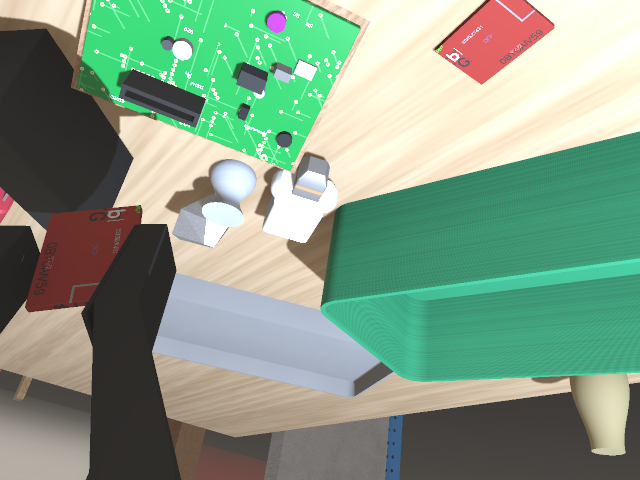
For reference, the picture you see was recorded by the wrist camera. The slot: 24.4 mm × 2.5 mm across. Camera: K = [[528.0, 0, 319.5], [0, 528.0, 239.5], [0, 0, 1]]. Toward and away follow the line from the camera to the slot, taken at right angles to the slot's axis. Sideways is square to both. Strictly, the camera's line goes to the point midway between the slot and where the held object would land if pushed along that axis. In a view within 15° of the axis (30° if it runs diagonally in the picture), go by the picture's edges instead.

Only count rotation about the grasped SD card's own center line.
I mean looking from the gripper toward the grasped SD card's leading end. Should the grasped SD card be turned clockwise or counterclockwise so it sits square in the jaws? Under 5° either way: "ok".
ok
